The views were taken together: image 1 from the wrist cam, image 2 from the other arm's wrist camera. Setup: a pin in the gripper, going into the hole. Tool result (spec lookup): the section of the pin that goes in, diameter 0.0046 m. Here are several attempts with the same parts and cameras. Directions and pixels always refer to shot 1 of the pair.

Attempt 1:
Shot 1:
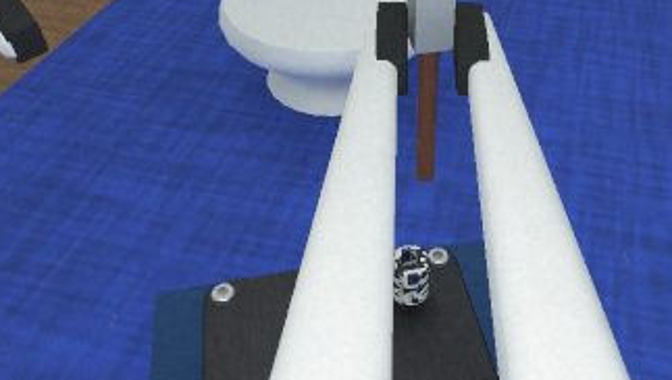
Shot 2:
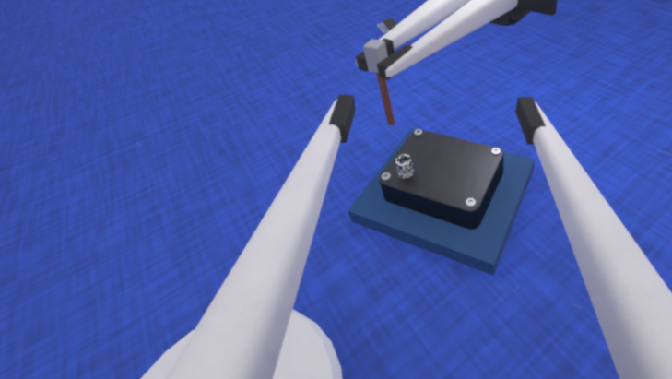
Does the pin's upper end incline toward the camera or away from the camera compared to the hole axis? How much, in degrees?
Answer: 0 deg
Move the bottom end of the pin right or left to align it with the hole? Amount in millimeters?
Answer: left, 3.3 mm
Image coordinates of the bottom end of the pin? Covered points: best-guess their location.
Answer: (424, 176)
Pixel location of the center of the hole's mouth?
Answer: (410, 259)
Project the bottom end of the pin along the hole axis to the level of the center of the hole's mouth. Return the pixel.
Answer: (422, 258)
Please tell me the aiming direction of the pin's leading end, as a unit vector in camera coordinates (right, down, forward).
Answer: [-0.02, 0.84, 0.54]

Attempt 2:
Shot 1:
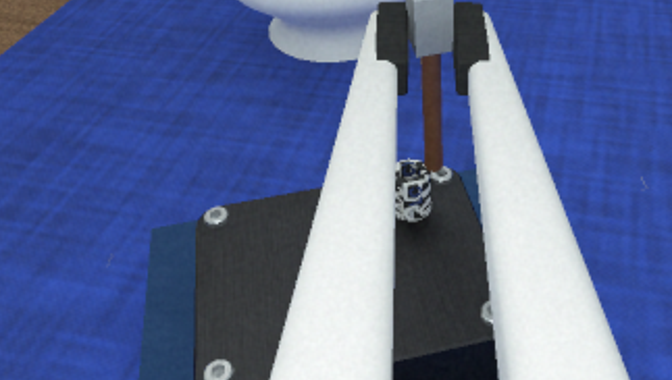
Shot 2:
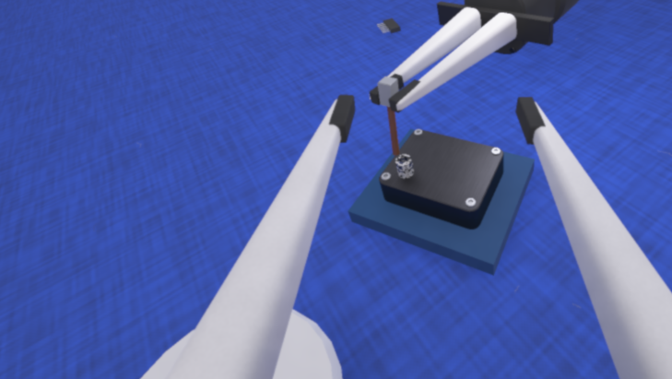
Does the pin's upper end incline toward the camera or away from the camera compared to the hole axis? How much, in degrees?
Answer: toward, 6 deg
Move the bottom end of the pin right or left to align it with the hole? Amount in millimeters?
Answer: left, 6.3 mm
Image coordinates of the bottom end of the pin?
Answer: (433, 165)
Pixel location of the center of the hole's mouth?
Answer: (409, 171)
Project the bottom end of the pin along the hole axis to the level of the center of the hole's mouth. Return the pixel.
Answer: (434, 171)
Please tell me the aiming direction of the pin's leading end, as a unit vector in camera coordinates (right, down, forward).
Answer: [0.03, 0.78, 0.62]

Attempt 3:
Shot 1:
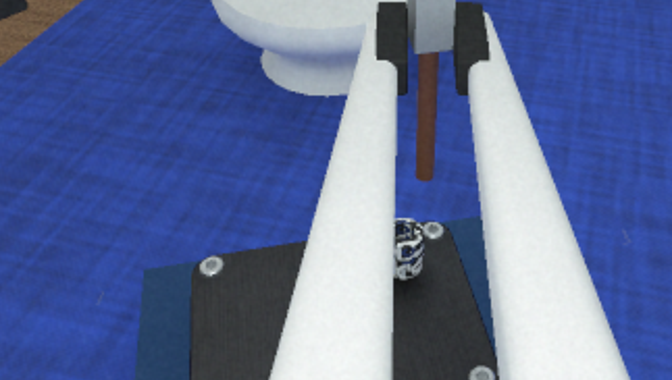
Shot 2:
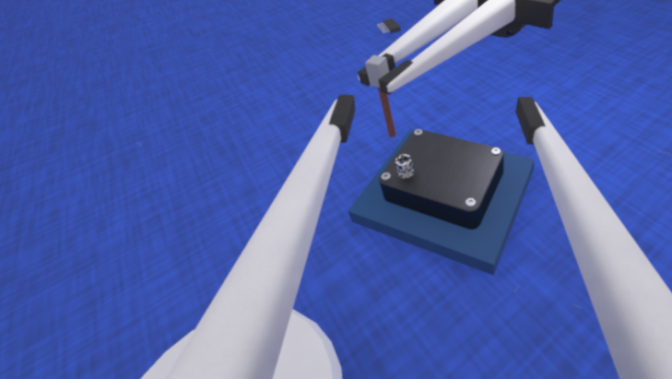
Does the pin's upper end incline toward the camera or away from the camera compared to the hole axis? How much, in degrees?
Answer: 0 deg
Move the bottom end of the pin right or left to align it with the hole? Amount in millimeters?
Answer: left, 5.1 mm
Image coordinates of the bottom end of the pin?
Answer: (424, 176)
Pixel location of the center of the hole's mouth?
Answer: (403, 231)
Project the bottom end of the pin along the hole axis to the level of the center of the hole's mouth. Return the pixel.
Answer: (422, 230)
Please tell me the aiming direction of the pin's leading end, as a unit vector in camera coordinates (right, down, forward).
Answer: [-0.02, 0.84, 0.54]

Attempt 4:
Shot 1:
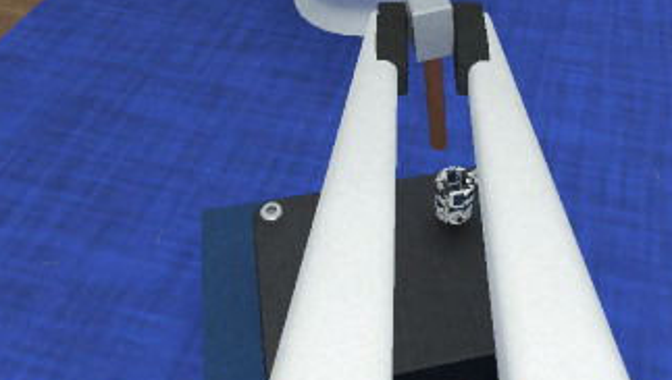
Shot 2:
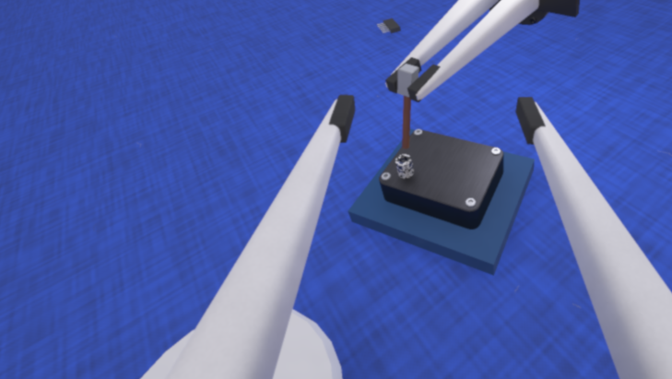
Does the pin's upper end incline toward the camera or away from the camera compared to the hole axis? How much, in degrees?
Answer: toward, 10 deg
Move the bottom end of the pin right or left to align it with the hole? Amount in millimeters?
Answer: right, 5.0 mm
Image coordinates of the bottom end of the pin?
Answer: (439, 143)
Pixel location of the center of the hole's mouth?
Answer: (455, 180)
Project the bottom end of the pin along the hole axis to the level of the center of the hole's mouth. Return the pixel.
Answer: (437, 179)
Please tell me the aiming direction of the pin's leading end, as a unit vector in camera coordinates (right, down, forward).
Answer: [0.06, 0.66, 0.75]

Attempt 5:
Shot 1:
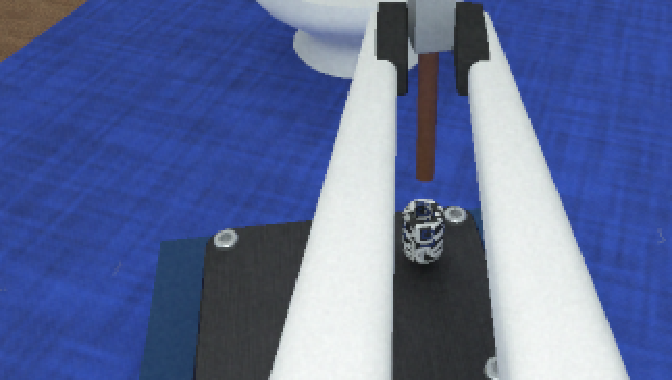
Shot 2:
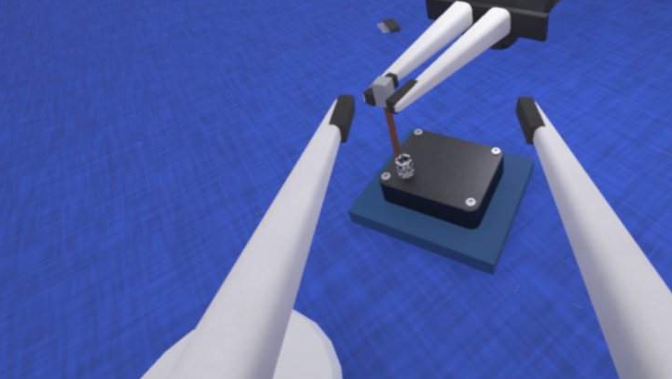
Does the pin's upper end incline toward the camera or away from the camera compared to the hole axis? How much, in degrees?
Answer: 0 deg
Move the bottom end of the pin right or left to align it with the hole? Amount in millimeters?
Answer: 0.0 mm
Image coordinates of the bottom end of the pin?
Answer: (424, 176)
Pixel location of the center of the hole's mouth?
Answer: (423, 213)
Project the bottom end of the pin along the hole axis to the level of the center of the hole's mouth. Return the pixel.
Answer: (424, 203)
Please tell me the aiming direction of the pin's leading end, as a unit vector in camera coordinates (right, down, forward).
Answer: [-0.02, 0.84, 0.54]
